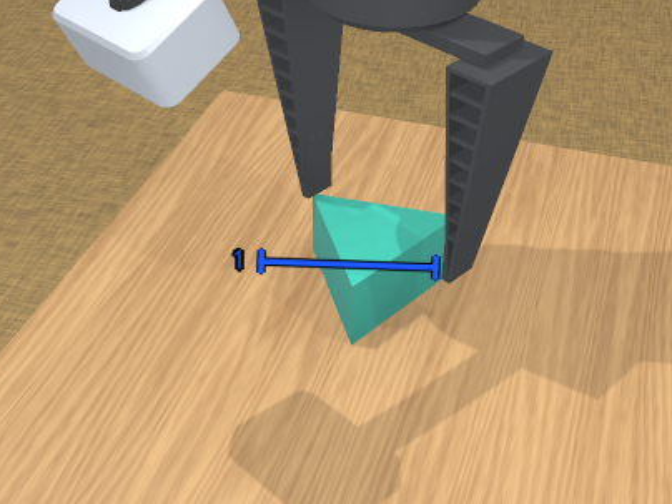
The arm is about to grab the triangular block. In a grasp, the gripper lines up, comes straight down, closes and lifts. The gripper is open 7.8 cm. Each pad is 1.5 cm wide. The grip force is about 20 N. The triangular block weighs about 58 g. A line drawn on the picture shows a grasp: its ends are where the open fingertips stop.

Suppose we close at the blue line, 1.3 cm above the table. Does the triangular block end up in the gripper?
No.
